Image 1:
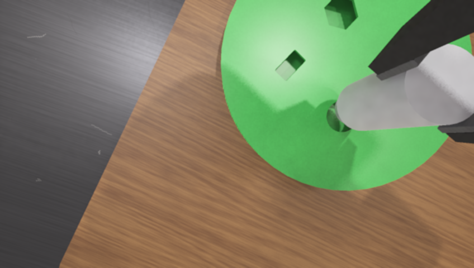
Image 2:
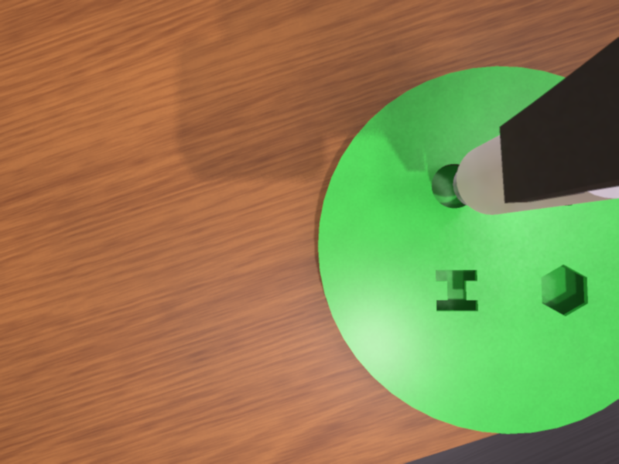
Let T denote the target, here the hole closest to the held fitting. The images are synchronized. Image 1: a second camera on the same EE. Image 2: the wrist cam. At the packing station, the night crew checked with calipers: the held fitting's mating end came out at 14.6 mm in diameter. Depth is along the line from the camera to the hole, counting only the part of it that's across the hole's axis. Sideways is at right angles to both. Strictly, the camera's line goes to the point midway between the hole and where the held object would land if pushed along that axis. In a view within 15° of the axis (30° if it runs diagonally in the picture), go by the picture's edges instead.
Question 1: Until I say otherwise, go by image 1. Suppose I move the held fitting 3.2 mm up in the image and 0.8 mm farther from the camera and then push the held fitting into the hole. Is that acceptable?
Not yet. That move goes the wrong way. Tilt the held fitting's rear end 4° down in the image, pivoting on its leading end. Move the held fitting 3.2 mm down in the image and 0.8 mm farther from the camera. Then guide it straight in.
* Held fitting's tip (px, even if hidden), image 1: (349, 109)
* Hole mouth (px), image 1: (342, 116)
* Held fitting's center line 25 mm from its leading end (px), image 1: (378, 101)
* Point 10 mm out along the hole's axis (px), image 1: (351, 115)
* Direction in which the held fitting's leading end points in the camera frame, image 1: [-0.02, 0.02, 1.00]
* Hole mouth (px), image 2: (454, 186)
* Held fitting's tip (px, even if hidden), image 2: (474, 185)
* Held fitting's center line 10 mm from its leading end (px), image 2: (489, 180)
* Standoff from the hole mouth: 10.6 mm
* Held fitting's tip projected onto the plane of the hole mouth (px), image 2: (462, 190)
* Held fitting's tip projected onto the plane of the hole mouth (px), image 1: (340, 110)
